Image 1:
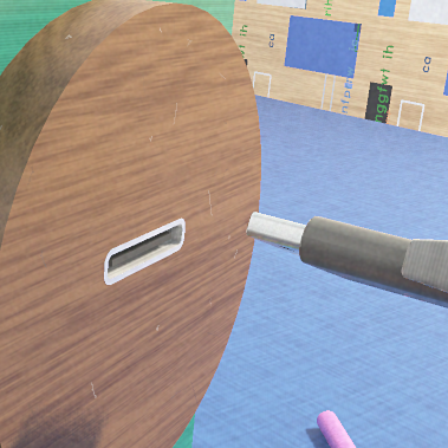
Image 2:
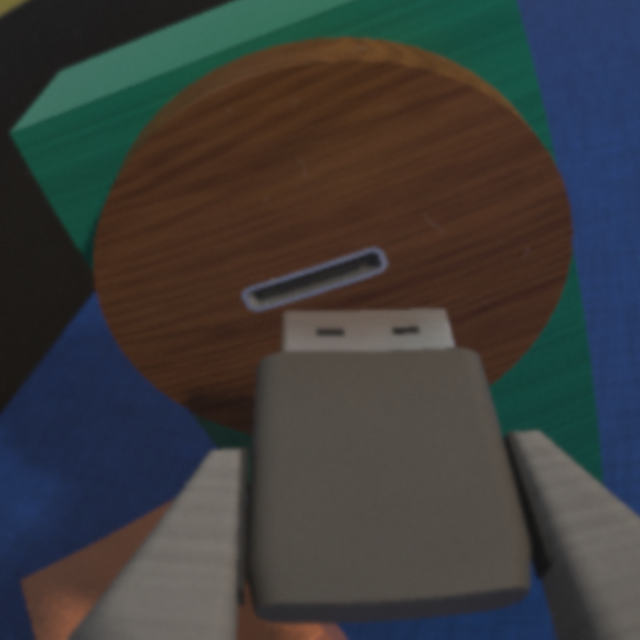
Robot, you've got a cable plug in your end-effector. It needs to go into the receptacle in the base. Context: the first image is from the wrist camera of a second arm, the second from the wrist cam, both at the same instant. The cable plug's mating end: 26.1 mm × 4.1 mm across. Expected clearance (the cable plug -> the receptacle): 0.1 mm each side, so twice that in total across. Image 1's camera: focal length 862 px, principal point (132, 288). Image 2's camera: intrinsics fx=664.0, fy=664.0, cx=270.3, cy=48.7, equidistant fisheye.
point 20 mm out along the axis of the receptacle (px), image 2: (320, 354)

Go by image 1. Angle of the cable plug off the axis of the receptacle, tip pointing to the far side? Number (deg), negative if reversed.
2

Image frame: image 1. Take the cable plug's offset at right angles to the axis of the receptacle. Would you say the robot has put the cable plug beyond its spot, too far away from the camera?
Yes

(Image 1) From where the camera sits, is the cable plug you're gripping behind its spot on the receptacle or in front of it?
Behind
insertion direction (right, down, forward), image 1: [-0.85, -0.24, 0.47]
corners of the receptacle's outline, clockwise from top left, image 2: (245, 292), (376, 250), (383, 267), (253, 308)
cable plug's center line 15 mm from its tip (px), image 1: (356, 256)

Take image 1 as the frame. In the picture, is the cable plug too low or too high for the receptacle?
It's too high in the picture.

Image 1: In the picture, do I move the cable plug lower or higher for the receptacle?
Move it lower in the picture.
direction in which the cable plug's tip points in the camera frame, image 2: [0.03, -0.36, 0.93]
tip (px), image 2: (364, 318)

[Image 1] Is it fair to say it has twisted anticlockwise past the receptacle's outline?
No

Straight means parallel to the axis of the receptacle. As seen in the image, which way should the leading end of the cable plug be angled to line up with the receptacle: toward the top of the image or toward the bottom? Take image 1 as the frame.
bottom

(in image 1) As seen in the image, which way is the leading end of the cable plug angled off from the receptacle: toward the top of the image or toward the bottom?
top
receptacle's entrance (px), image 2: (313, 281)
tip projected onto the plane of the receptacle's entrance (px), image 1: (174, 211)
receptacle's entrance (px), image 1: (147, 249)
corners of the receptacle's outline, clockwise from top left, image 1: (108, 256), (182, 222), (181, 243), (106, 280)
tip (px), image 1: (275, 234)
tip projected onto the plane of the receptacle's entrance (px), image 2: (351, 245)
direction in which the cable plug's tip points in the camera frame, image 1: [-0.82, -0.28, 0.50]
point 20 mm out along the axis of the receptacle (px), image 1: (247, 275)
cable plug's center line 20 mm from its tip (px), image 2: (375, 417)
